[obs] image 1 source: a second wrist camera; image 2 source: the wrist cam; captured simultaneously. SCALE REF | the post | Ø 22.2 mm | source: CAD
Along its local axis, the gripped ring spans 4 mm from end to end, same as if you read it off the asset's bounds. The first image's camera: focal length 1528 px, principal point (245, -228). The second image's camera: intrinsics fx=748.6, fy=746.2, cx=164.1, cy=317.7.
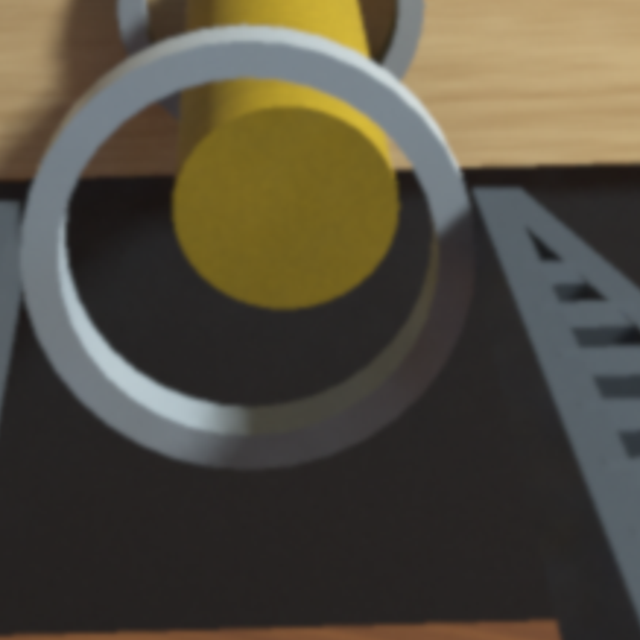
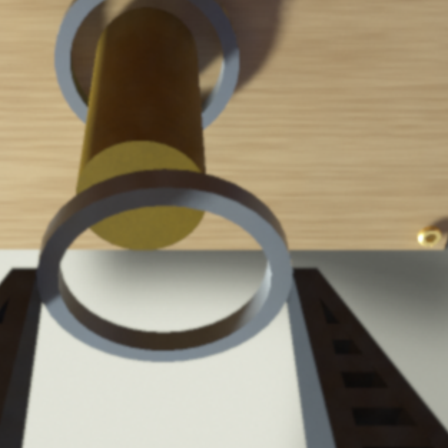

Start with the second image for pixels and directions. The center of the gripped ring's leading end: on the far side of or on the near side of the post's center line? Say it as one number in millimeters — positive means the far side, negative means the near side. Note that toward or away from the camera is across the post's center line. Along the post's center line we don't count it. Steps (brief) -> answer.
The second image: leading end at (164, 266), post at (141, 199)
The first image: leading end at (248, 237), post at (285, 209)
Let g be the gap along the axis, d the offset away from the second image's camera, and s the offset to the right in the second image
s ≈ 3.9 mm
In the second image it looks 10.5 mm out along the axis: 0.57 g + 0.82 d - 0.02 s = 10.5
In the first image it looks 2.2 mm out along the axis: 0.51 g - 0.86 d - 0.06 s = 2.2
Solving: g = 12.2 mm, d = 4.4 mm
Answer: 4.4
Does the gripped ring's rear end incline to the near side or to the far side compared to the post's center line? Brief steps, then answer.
Leading end at (164, 266)
10 mm back along its center line: (165, 313)
If it were straight, that would be at (164, 308)
The difference has a component of 4.7 px to the far side
At about 4.79 px/mm, that's 4.7 / 4.79 = 1.0 mm
Its rear end leans asin(1.0 / 10) = 6° that way, so its leading end points to the near side
Answer: far side
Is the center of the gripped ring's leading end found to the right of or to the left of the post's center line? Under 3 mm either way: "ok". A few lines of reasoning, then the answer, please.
Leading end at (164, 266), post at (141, 199)
Gap along the axis ≈ 12.2 mm
Pushed straight on, it lands at (164, 220)
Its miss has a component of 22.9 px right
Scale that way ≈ 5.88 px/mm
Offset = 22.9 / 5.88 = 3.9 mm
Answer: right
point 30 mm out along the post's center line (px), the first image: (300, 407)
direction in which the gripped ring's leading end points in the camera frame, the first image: [0.00, -0.15, 0.99]
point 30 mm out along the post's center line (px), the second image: (137, 323)
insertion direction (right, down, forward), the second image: [0.00, -0.69, 0.72]
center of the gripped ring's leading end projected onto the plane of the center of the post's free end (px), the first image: (246, 169)
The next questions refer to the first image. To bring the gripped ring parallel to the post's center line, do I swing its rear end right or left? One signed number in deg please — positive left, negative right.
0
